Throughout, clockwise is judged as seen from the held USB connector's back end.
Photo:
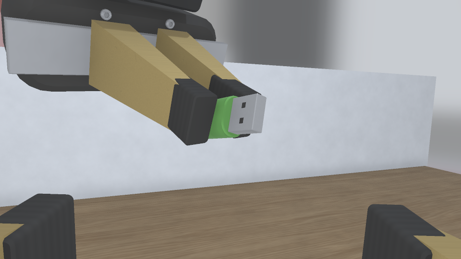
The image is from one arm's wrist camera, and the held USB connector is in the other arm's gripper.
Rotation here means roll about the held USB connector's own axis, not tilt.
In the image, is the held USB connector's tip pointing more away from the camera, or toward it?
toward
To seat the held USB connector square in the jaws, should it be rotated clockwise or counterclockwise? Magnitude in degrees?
20° clockwise
